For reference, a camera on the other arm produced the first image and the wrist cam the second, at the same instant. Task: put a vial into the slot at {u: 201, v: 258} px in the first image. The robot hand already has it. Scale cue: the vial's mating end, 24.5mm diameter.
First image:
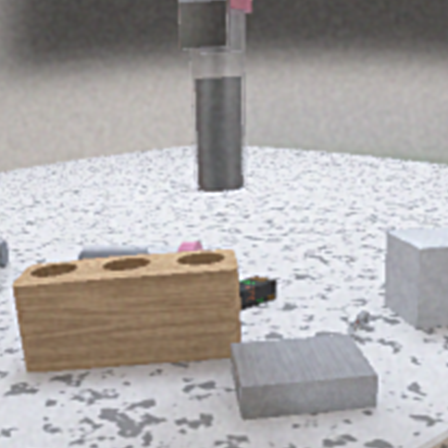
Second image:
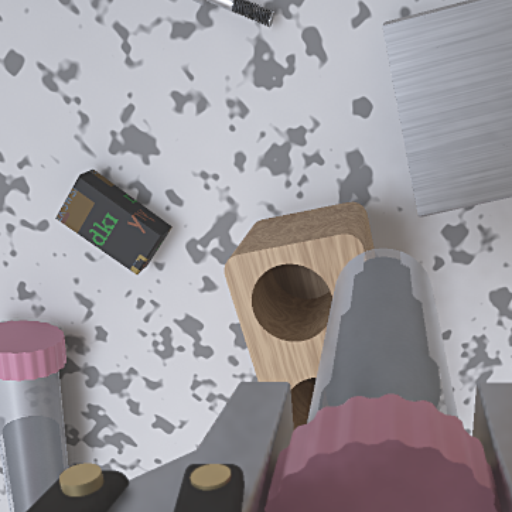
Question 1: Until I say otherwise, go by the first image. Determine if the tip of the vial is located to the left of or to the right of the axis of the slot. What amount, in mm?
Right, 11.4 mm

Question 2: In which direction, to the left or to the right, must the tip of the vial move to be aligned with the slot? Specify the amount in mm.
Left, 11.4 mm

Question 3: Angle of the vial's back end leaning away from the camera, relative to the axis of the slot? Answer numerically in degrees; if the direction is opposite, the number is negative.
0.0

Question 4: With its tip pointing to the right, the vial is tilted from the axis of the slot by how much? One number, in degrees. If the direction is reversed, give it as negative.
0.0

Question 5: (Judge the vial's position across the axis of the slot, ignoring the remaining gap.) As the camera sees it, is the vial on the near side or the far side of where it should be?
the near side

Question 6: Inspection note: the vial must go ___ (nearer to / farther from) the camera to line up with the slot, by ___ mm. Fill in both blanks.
Farther from, 31.5 mm
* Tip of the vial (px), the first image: (220, 188)
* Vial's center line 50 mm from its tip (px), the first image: (218, 80)
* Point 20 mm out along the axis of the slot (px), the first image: (199, 221)
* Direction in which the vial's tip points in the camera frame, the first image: [0.00, 0.92, 0.39]
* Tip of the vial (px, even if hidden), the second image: (383, 296)
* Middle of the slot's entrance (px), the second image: (292, 304)
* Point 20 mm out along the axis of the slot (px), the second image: (283, 327)
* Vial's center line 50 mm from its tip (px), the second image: (383, 387)
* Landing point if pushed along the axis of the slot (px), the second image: (383, 251)
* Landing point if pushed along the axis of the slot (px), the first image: (224, 273)

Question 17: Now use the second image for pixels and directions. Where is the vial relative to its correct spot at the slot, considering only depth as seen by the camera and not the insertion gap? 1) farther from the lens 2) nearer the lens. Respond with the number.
2

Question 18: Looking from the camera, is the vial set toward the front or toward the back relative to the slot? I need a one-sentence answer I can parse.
It is set toward the front.
